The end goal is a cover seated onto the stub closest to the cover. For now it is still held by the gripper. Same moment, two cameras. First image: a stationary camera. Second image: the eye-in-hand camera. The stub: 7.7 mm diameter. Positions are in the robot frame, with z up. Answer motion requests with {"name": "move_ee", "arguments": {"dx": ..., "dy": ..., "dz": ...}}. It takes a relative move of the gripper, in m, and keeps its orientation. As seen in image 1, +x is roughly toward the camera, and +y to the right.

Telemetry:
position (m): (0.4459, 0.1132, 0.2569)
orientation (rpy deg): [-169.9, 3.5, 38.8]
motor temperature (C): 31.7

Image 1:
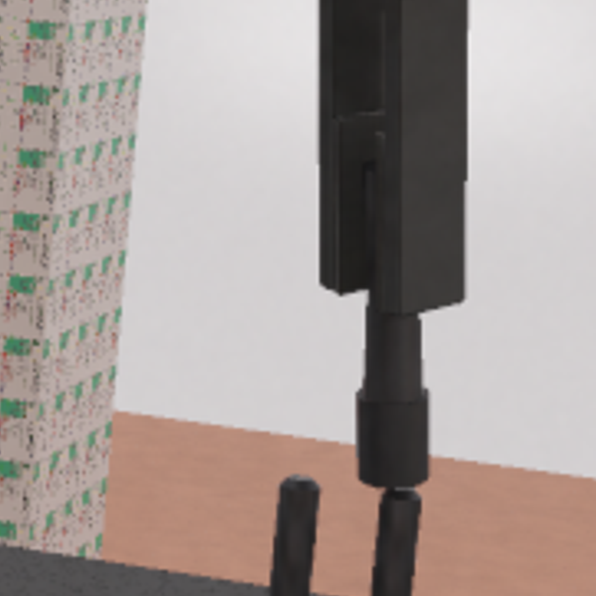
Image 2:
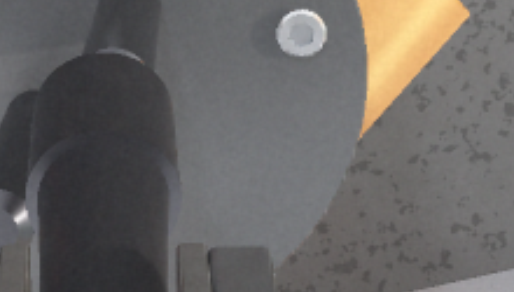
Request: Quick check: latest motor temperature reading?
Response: 31.7 C
